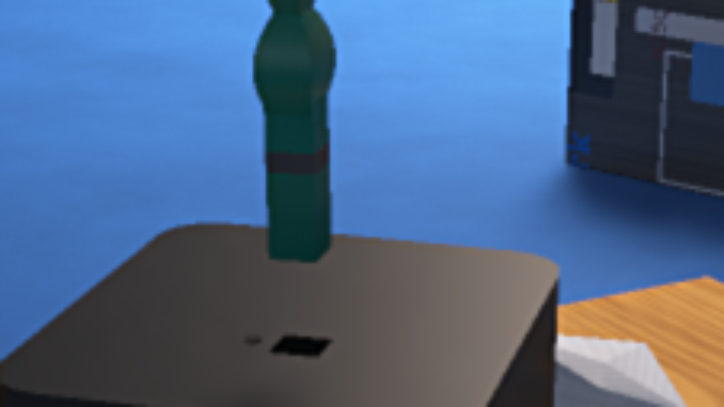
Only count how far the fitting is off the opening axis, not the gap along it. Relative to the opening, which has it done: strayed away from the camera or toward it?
away
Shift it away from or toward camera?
Toward
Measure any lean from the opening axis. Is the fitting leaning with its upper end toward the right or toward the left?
Its upper end is leaning toward the left.
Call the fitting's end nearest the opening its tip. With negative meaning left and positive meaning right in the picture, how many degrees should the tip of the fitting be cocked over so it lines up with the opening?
-1.8°
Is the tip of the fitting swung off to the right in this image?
Yes.
